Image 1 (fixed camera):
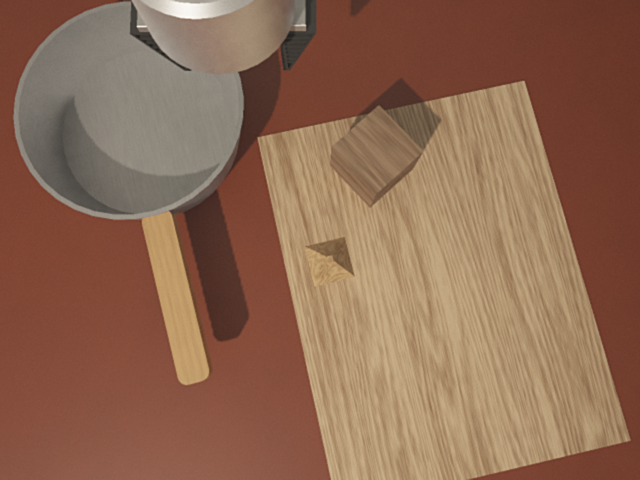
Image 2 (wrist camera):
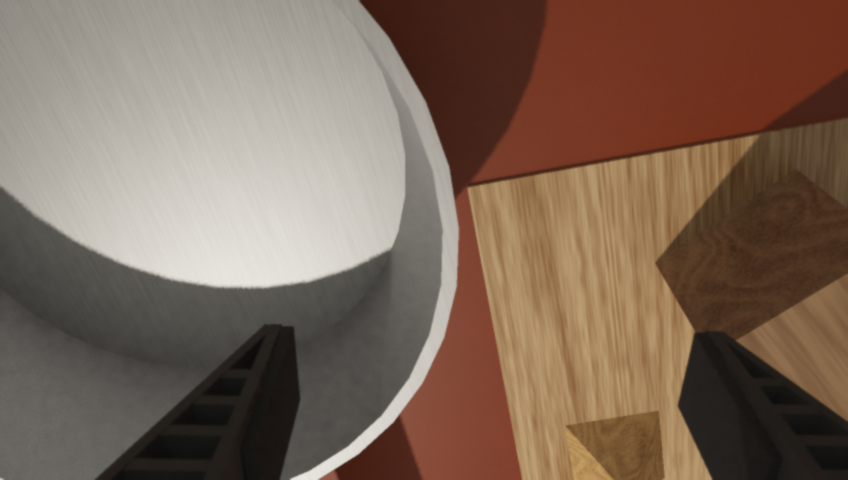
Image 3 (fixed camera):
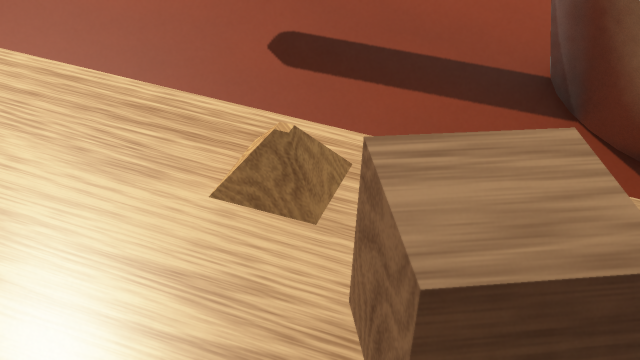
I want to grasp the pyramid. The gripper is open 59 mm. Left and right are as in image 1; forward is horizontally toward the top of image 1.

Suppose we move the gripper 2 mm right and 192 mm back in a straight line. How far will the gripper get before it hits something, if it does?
All the way
